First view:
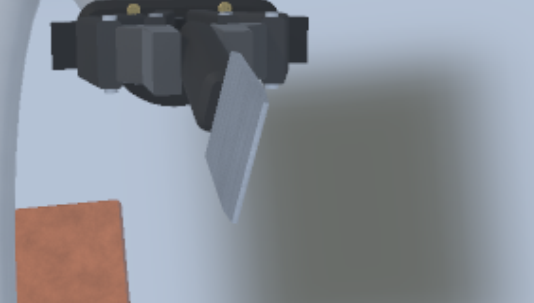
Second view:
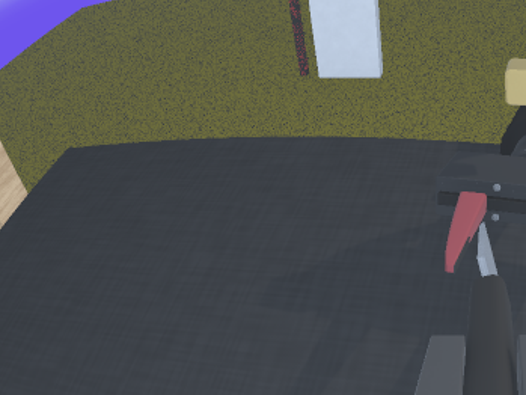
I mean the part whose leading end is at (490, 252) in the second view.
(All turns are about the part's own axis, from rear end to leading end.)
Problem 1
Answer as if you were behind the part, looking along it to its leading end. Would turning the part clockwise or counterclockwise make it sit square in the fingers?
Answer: Clockwise
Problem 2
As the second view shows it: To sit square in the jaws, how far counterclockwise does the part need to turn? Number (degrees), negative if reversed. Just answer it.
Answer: -13
